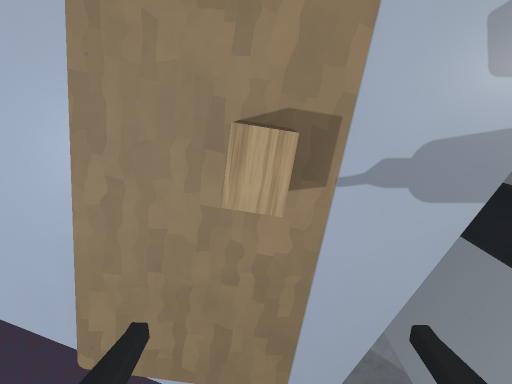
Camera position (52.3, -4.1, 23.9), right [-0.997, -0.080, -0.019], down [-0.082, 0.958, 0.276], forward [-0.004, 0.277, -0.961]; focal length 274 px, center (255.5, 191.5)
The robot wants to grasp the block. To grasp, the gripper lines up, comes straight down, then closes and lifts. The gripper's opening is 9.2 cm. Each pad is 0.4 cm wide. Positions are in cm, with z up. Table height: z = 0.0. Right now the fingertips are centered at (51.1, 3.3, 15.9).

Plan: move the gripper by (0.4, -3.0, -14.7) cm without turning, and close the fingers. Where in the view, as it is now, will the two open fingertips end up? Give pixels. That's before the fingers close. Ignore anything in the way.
(212, 168) and (322, 168)

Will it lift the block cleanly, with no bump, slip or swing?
Yes
